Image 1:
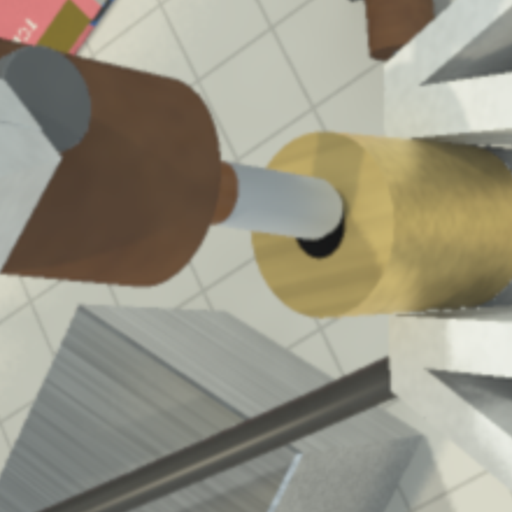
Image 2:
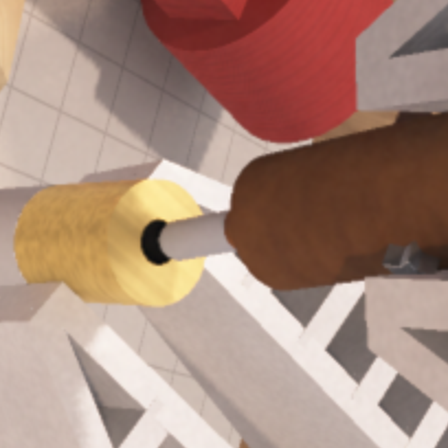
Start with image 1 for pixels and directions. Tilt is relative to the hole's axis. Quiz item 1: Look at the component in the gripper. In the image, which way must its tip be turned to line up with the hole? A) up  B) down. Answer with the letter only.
A
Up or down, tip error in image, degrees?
Down 6°
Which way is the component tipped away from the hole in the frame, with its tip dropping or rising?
dropping
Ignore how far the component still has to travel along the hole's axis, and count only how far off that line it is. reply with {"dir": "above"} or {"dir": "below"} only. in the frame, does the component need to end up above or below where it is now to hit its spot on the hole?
{"dir": "below"}
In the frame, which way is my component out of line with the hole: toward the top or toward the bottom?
top
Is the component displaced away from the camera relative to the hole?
No
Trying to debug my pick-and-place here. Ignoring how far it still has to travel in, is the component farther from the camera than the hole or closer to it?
Closer
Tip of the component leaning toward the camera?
Yes
